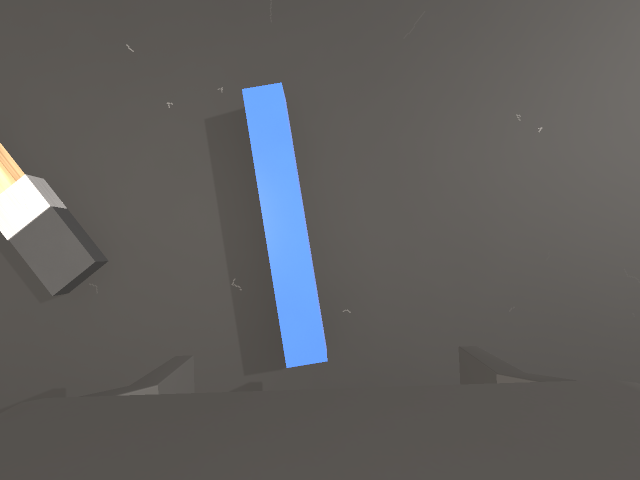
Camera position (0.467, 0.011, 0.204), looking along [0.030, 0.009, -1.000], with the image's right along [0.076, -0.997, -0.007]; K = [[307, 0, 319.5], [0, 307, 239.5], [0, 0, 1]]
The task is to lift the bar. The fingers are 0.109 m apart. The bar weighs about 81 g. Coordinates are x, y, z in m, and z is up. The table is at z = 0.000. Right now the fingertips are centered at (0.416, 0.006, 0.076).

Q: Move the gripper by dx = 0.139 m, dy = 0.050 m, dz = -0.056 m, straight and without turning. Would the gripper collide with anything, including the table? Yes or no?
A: No

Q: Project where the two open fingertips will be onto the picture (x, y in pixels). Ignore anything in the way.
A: (171, 104) and (349, 97)

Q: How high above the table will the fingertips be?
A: 0.020 m
